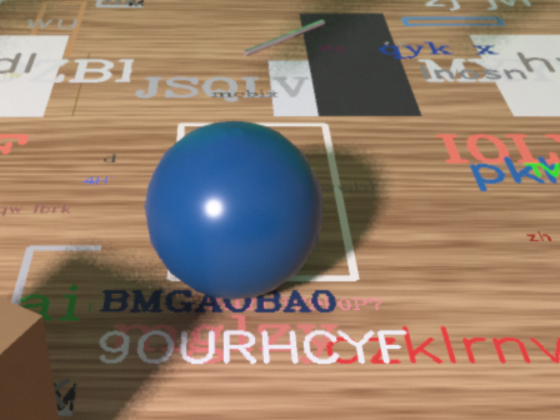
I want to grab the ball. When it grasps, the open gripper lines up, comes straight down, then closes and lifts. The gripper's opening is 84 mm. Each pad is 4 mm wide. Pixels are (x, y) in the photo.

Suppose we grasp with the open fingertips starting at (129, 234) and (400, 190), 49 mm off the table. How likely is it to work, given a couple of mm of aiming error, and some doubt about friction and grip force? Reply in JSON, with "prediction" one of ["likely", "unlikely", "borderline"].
{"prediction": "unlikely"}
